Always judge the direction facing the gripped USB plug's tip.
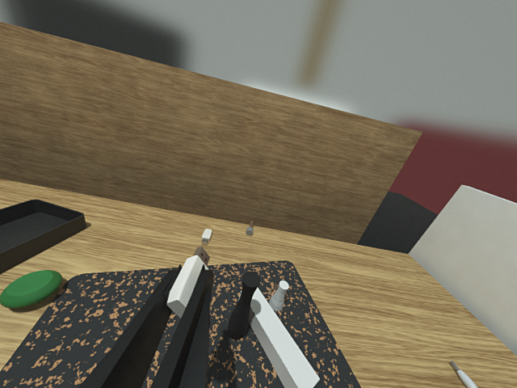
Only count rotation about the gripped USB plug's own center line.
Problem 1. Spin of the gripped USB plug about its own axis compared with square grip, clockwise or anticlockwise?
Clockwise
